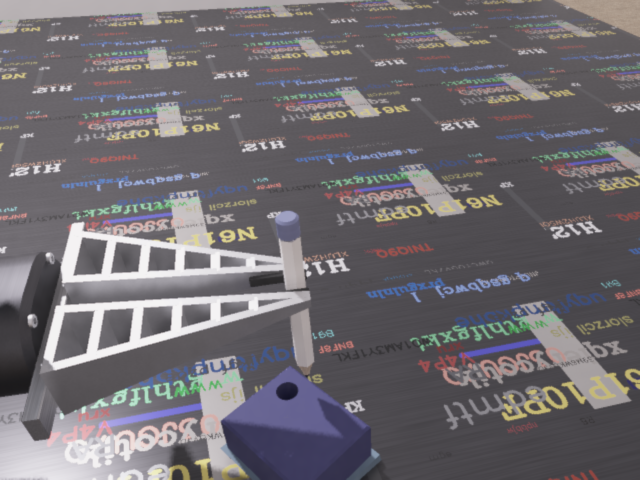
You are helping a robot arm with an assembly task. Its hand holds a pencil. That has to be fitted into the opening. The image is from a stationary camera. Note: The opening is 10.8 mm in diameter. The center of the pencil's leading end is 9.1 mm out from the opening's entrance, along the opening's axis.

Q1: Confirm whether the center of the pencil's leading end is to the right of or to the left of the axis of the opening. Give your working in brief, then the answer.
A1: Leading end at (307, 376), opening at (287, 391)
Gap along the axis ≈ 9.1 mm
Pushed straight in, it lands at (308, 389)
Its miss has a component of 21.4 px to the right
Scale that way ≈ 2.1 px/mm
Offset = 21.4 / 2.1 = 10.2 mm
Answer: Right
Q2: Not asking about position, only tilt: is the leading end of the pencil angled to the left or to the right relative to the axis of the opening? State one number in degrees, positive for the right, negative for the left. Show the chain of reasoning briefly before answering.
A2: Leading end at (307, 376)
50 mm back along its center line: (297, 299)
If it were straight, that would be at (297, 299)
The difference has a component of 0.0 px to the right
At about 2.39 px/mm, that's 0.0 / 2.39 = 0.0 mm
Its tail end leans asin(0.0 / 50) = 0° that way
Answer: 0
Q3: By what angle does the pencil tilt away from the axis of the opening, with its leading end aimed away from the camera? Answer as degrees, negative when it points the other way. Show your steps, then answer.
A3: If it were straight, the pencil would be seen about 40° from end-on
It's seen about 40° from end-on
Its tail end leans 40 - 40 = 0°
Answer: 0
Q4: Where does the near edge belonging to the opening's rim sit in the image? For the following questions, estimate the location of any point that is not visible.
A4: (288, 400)
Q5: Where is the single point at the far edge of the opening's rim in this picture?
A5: (286, 382)
